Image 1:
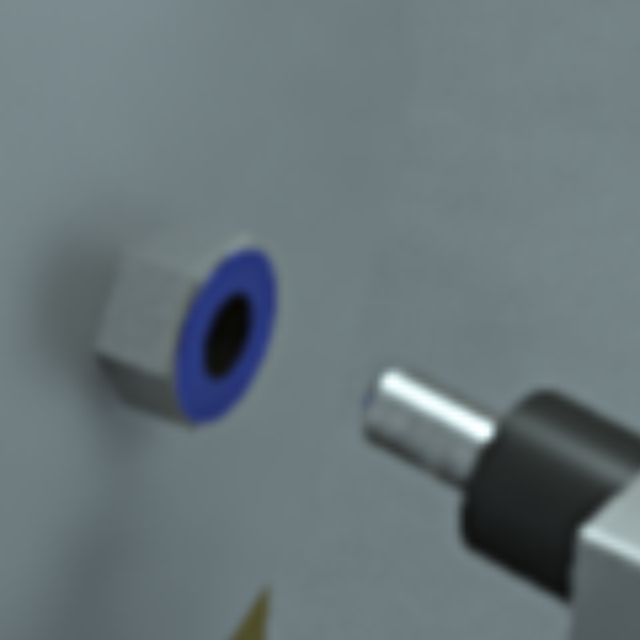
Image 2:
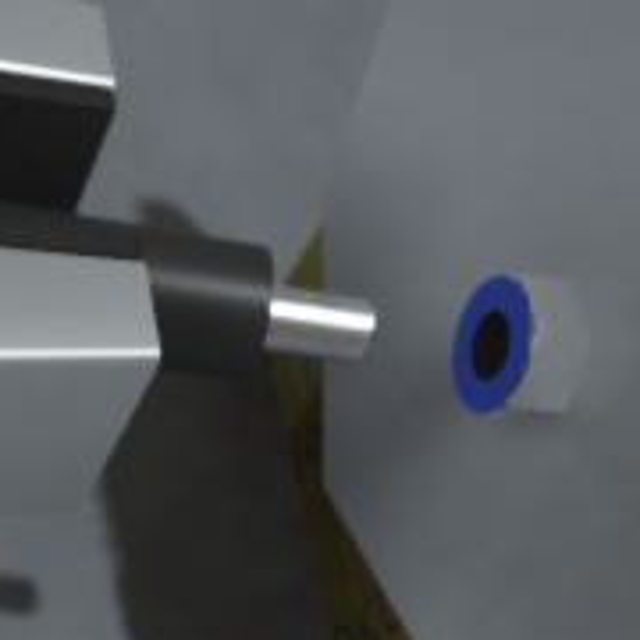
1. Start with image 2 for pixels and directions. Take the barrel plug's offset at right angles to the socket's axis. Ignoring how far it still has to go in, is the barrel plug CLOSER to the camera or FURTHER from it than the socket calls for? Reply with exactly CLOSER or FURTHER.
FURTHER

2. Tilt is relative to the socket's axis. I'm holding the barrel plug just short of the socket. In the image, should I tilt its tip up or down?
Up

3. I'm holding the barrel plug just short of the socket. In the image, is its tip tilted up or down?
Down

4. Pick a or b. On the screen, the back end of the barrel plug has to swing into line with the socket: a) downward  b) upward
a

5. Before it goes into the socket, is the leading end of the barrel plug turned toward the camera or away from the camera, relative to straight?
toward
